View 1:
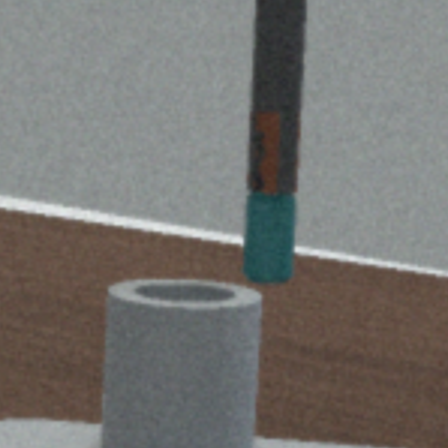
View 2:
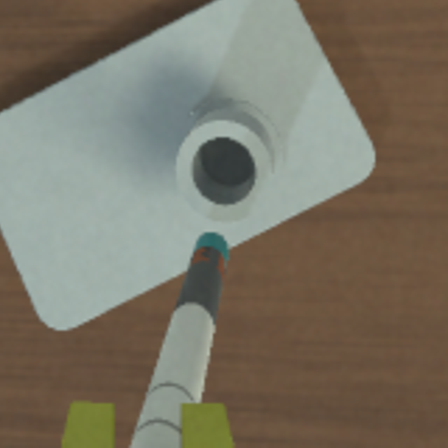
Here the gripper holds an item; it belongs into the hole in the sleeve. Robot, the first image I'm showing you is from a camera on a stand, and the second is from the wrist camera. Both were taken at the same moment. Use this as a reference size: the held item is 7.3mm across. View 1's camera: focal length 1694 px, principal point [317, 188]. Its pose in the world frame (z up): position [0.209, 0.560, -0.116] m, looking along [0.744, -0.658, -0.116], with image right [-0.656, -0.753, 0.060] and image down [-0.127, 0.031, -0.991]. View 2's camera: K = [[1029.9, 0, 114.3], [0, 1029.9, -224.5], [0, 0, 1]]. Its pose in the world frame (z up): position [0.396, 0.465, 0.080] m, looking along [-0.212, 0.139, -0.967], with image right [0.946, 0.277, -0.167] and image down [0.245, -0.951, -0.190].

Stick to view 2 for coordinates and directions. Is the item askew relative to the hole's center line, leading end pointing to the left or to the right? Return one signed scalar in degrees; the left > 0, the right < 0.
1
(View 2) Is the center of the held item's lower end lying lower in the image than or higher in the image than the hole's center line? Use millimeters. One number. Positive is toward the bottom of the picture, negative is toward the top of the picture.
16.0
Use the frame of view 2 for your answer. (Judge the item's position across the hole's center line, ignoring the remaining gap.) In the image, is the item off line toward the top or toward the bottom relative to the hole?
Toward the bottom
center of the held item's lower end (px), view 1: [267, 281]
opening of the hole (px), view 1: [185, 292]
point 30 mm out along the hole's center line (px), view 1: [196, 74]
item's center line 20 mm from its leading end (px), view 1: [274, 143]
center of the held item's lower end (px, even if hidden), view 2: [212, 248]
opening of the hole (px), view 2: [223, 170]
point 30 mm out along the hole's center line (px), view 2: [213, 199]
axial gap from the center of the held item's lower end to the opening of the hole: 0.2 mm
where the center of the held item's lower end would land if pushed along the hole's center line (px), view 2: [212, 248]
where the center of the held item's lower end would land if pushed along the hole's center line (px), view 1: [267, 282]
